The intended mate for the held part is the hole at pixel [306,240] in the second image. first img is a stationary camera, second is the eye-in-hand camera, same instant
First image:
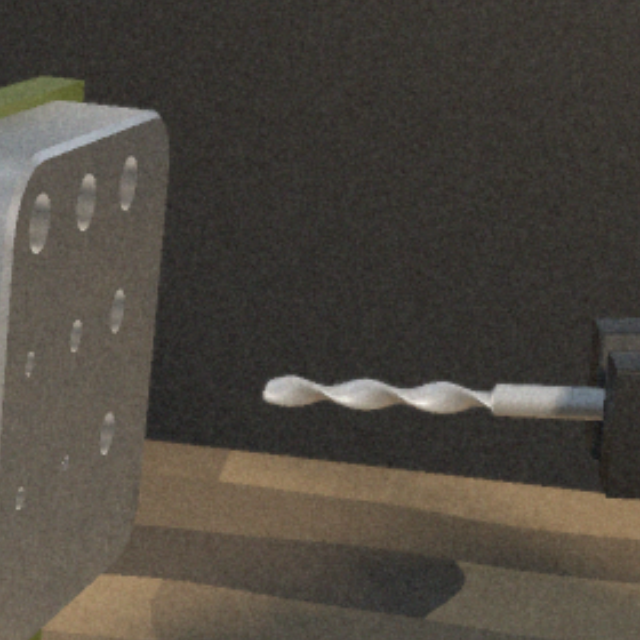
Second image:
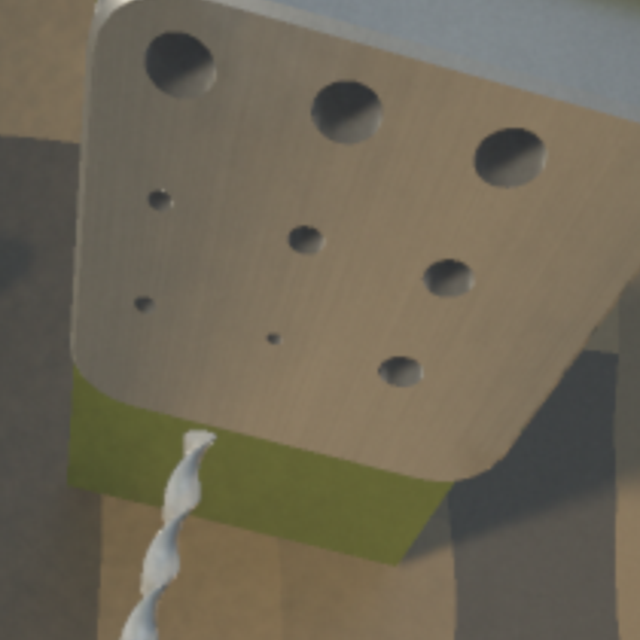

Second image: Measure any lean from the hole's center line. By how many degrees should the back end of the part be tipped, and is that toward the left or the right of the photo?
3°, toward the right.

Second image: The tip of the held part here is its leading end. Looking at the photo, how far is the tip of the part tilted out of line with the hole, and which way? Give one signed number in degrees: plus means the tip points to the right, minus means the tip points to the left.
3°

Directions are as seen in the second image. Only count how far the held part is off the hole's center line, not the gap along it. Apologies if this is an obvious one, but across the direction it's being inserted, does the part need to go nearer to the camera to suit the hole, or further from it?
nearer

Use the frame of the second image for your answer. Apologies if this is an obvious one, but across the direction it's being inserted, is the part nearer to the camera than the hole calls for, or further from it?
further

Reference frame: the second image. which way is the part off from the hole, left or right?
left

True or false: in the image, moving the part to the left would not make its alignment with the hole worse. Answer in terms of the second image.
False

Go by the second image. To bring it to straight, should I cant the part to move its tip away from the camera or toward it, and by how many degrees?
Tip toward the camera, 7°
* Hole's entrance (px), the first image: [75, 336]
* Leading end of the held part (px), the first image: [267, 390]
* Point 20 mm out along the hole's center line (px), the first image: [196, 353]
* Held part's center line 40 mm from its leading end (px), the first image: [535, 401]
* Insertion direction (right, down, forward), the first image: [-0.92, -0.19, 0.34]
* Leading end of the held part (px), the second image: [200, 436]
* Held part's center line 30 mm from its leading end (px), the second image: [145, 619]
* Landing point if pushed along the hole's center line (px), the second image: [244, 234]
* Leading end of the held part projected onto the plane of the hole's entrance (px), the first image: [56, 358]
